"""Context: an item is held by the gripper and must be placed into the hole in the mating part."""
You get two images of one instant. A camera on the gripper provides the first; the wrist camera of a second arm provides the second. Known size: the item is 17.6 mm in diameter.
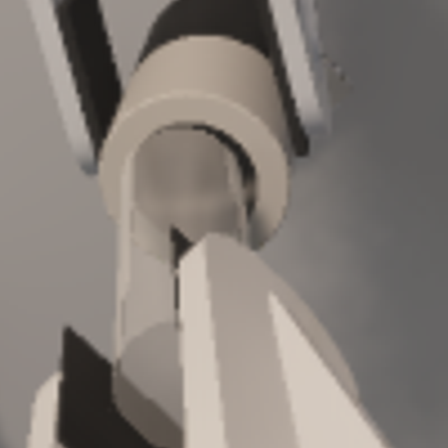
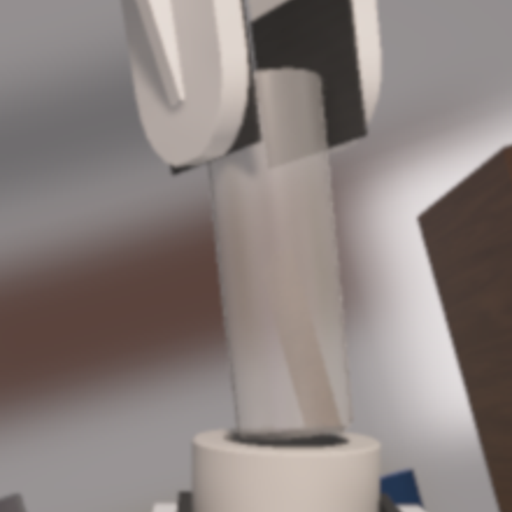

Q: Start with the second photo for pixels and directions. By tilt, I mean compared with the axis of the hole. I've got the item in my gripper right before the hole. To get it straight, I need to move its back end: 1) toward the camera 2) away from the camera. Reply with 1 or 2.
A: 1

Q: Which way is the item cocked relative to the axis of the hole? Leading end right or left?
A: right

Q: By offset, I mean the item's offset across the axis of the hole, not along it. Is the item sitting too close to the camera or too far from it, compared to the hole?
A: Too close

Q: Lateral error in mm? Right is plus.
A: 1.4 mm

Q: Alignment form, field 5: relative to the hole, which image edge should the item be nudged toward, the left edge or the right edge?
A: Left edge

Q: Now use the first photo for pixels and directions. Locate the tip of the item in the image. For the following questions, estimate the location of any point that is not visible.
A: [181, 179]

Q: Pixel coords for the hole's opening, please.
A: [193, 182]

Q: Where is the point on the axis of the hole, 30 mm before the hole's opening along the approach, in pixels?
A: [167, 287]

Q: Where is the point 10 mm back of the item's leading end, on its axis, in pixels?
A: [182, 212]

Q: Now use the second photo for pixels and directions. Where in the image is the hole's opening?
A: [285, 438]

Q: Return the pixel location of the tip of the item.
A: [295, 432]

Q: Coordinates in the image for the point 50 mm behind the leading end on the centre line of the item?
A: [260, 92]

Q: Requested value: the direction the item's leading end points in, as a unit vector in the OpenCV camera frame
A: [0.11, 0.99, 0.10]

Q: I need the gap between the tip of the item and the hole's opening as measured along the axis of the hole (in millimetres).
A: 1.2 mm

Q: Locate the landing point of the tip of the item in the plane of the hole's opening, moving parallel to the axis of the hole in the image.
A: [295, 440]

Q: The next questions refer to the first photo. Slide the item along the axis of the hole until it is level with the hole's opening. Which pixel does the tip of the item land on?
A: [182, 175]

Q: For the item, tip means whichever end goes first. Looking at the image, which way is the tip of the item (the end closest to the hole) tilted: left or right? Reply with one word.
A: left

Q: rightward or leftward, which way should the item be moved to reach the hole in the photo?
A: rightward

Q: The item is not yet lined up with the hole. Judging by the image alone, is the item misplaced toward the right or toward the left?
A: Toward the left
